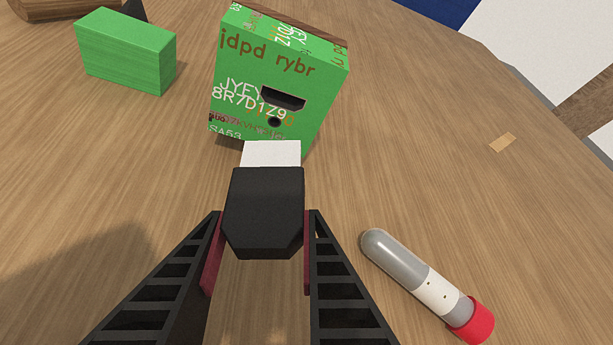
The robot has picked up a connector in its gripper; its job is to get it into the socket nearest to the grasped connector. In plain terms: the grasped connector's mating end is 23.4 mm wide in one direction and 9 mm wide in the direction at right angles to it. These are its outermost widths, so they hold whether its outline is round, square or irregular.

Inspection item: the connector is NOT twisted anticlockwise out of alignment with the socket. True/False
False
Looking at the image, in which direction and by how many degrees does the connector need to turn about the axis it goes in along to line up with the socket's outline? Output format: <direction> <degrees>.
clockwise 22
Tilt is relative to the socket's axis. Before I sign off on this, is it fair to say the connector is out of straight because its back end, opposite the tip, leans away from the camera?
Yes
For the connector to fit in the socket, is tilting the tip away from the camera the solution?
Yes
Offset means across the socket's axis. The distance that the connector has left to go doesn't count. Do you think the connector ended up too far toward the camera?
Yes
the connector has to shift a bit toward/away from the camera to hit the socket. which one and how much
away, 1.4 mm
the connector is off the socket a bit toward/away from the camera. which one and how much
toward, 1.4 mm
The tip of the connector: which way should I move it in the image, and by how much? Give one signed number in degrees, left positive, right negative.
-3°
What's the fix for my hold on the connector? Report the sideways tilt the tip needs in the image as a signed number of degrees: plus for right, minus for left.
3°
